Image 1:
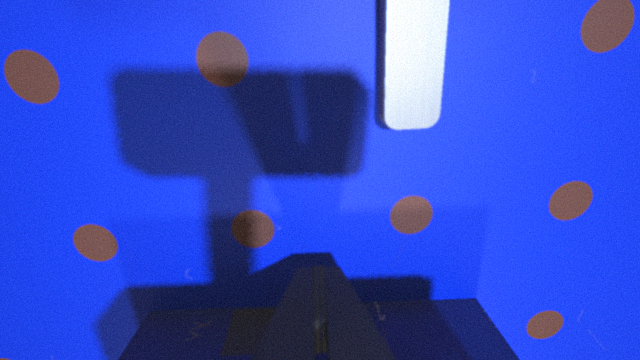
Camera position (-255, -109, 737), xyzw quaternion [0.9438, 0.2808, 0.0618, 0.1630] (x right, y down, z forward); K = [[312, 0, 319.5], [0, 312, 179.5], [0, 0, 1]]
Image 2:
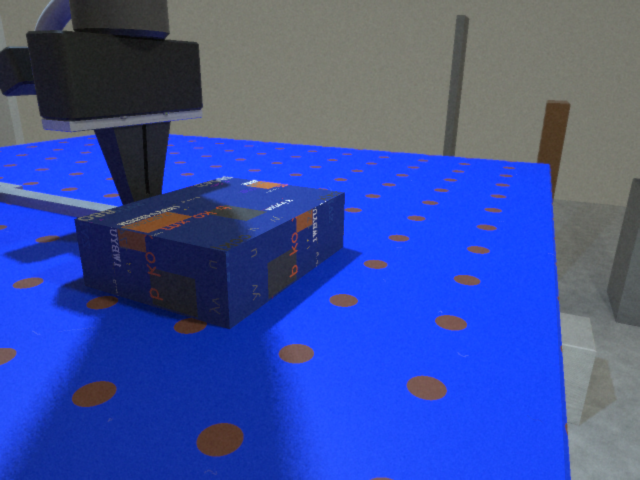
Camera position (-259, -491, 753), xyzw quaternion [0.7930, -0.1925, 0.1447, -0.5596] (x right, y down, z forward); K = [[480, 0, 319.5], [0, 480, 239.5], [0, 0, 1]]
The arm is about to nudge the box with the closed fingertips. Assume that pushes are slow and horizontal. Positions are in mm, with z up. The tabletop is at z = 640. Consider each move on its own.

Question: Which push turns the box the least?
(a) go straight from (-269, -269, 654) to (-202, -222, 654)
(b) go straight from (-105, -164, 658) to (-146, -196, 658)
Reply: (b)

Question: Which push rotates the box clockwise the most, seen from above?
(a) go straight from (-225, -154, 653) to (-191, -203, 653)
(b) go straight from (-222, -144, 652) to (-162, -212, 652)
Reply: (b)

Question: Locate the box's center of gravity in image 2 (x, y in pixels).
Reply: (226, 234)

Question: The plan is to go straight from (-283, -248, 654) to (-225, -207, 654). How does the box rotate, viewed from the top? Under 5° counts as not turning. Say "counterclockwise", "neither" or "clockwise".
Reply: clockwise

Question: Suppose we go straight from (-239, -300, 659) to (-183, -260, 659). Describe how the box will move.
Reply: It slides, and turns counterclockwise by about 15° (seen from above).
